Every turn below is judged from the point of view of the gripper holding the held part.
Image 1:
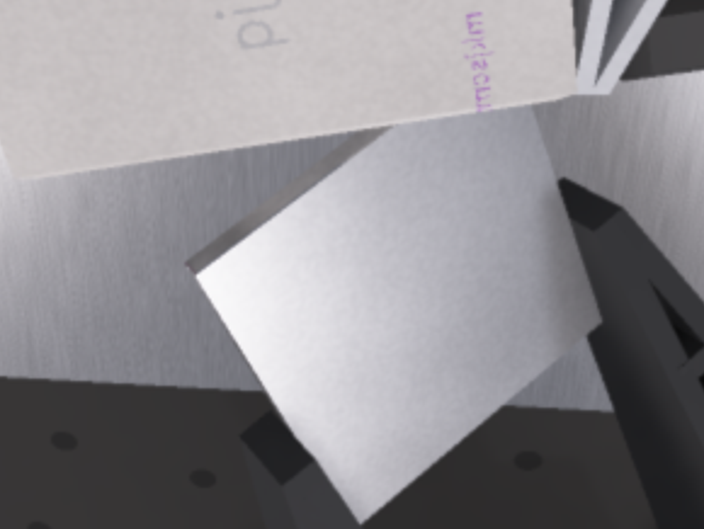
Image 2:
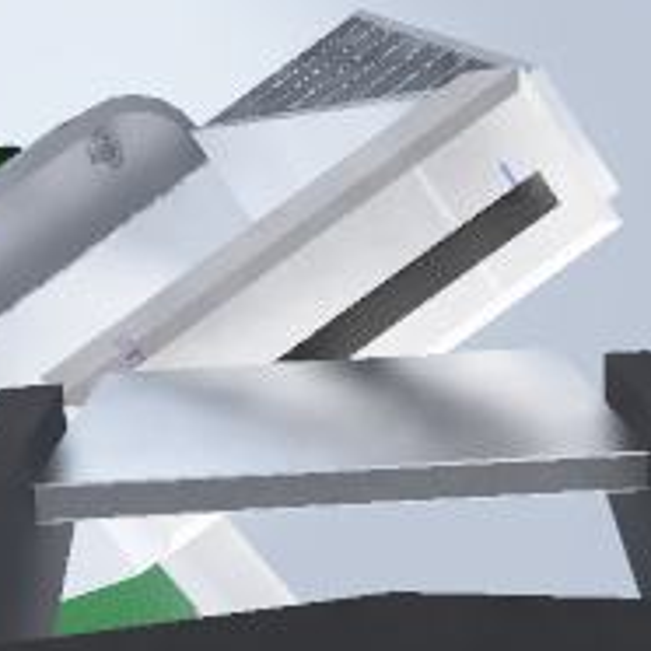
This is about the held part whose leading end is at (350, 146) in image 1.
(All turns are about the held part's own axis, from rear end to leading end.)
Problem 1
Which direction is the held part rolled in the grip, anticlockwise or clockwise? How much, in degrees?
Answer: 0.0°

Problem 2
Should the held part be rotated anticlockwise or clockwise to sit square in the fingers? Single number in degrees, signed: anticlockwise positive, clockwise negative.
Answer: 0.0
